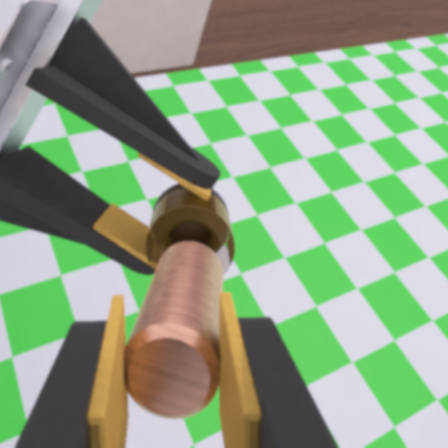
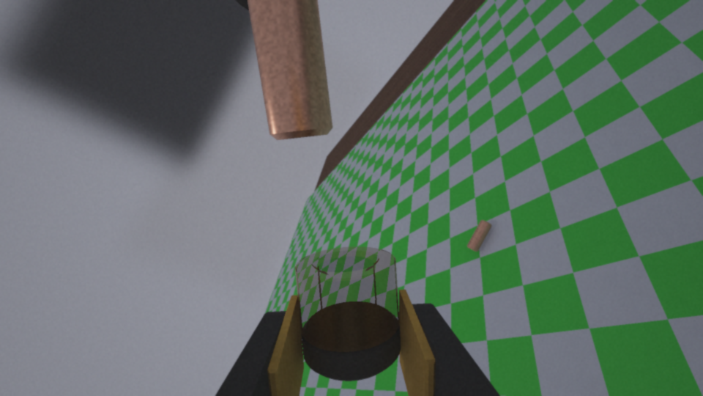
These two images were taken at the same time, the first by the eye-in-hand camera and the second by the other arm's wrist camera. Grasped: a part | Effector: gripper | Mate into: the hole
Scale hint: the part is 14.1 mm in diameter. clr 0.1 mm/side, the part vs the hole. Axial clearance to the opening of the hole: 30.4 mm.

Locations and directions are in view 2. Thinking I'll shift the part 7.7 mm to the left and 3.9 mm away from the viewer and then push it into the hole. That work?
Not yet. That move goes the wrong way. Swing the part's tail end 2.7° to the right and 6.4° away from the viewer, pivoting on its tip. Move the part 7.7 mm to the right and 3.9 mm away from the viewer. Then push it straight in.
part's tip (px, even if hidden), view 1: x=190, y=271
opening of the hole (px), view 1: x=190, y=248
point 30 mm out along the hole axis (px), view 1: x=189, y=307
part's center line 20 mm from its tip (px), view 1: x=181, y=314
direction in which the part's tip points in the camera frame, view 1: [0.12, -0.08, 0.99]
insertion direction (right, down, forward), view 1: [0.04, -0.17, 0.98]
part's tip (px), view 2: x=302, y=137
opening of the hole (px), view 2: x=345, y=260
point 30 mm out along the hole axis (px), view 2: x=336, y=138
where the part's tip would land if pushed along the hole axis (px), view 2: x=314, y=268
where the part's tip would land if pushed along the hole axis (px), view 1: x=190, y=219
